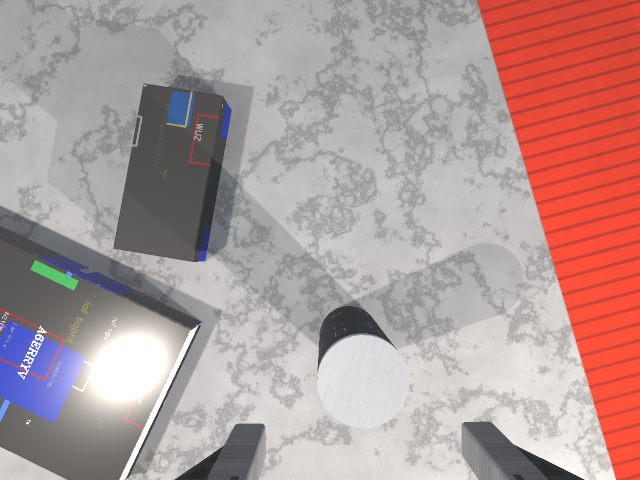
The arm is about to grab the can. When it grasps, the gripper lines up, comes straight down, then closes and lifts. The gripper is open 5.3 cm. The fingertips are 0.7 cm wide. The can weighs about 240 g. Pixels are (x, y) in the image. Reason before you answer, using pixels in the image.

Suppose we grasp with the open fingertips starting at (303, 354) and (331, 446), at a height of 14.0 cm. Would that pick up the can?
Way in: clear.
Between the pads: nothing. They close 0.6 cm short of it.
Answer: No
